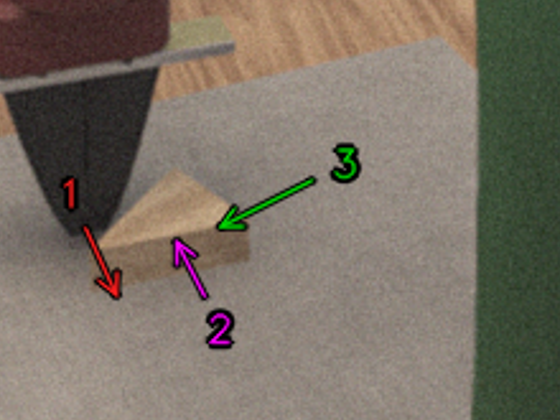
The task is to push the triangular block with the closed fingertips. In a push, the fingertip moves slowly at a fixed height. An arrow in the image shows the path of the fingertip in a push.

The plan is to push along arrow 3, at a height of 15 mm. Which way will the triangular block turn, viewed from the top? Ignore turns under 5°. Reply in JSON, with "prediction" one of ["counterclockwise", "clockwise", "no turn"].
{"prediction": "clockwise"}
